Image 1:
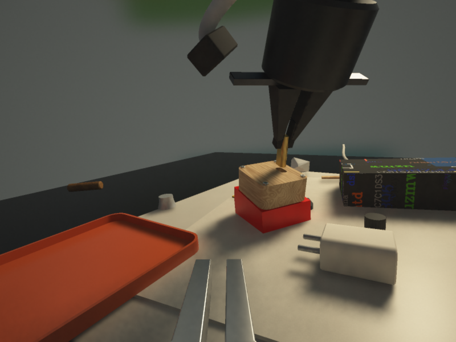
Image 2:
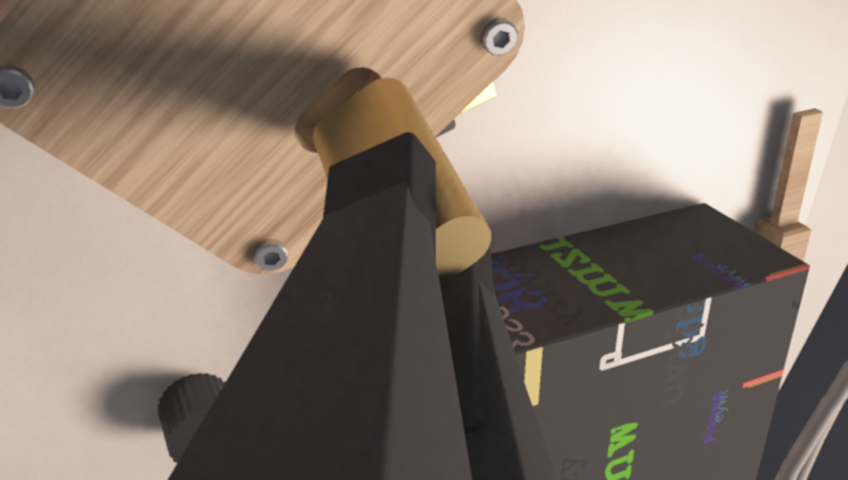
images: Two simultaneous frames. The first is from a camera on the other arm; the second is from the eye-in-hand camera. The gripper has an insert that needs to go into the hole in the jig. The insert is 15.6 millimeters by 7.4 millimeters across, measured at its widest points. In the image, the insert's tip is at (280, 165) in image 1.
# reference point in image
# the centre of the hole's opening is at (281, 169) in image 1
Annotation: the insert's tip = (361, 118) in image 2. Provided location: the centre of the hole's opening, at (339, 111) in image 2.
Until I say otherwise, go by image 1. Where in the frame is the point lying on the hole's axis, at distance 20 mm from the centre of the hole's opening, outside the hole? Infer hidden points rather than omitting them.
(282, 152)
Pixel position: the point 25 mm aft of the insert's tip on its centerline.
(282, 143)
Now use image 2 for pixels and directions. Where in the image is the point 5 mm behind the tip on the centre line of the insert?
(369, 135)
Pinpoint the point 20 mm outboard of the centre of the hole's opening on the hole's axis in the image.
(371, 181)
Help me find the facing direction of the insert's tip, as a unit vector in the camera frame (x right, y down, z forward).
[-0.29, -0.59, 0.75]
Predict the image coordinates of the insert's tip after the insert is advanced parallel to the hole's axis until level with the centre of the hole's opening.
(354, 103)
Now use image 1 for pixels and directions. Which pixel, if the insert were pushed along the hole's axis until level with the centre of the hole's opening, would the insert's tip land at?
(280, 169)
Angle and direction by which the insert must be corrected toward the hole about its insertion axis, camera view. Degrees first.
9° counterclockwise
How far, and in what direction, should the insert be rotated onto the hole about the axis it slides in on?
9 degrees counterclockwise
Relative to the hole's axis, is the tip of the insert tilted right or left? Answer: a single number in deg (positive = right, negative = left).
-1
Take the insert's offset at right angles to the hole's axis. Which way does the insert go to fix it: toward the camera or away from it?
Toward the camera, 2.3 mm.
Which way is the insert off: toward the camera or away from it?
Away from the camera, 2.3 mm.
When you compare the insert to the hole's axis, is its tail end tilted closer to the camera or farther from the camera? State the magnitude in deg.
0°
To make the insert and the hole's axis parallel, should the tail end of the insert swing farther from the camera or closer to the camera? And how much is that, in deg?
0°
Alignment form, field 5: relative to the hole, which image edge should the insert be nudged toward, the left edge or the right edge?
Right edge
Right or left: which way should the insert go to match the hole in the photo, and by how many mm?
Right, 0.8 mm
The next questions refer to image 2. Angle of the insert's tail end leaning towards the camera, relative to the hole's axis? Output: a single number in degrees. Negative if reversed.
-1
